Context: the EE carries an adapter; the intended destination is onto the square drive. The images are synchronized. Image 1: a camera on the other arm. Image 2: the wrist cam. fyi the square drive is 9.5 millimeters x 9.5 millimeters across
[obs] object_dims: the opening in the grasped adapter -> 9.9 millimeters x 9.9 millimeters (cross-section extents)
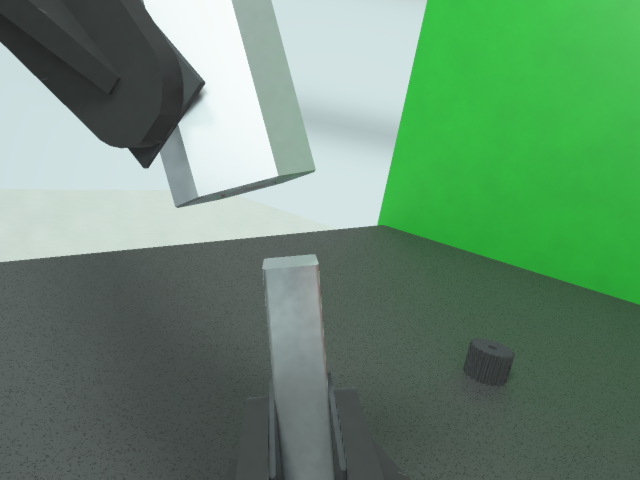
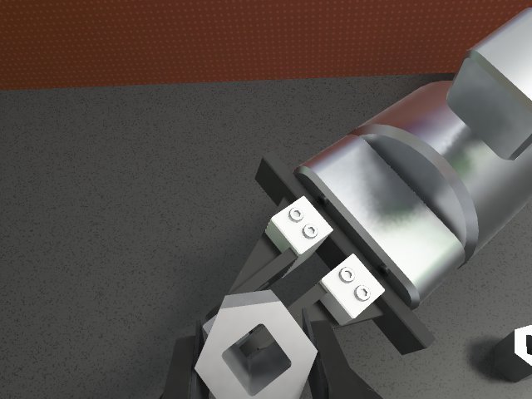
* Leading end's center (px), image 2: (252, 332)
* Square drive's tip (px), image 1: (290, 261)
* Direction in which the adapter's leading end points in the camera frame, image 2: [-0.05, 0.13, 0.99]
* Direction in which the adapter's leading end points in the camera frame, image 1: [0.25, 0.96, 0.08]
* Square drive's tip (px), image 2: (225, 328)

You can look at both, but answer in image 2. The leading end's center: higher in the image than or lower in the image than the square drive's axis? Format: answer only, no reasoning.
Lower
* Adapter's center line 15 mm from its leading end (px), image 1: (221, 98)
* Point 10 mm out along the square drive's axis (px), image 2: (222, 327)
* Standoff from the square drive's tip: 13 mm
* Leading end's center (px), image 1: (246, 190)

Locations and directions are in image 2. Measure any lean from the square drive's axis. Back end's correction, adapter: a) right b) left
b

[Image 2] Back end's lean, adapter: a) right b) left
a
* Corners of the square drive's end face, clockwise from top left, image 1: (263, 258), (315, 254), (318, 264), (261, 269)
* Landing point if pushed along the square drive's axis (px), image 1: (254, 270)

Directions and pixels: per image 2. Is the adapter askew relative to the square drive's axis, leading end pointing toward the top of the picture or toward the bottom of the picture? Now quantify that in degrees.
11° up

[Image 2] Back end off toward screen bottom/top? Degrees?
Toward screen bottom, 11°
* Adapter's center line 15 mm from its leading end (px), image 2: (254, 344)
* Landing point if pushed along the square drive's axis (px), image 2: (253, 334)

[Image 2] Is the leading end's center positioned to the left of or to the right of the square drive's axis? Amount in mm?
8 mm right

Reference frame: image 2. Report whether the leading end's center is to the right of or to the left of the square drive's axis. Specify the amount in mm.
8 mm right

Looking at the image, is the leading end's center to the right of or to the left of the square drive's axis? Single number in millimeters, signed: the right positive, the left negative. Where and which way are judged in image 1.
-6

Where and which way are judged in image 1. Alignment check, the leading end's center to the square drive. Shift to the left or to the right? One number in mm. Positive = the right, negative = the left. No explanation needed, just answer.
+6
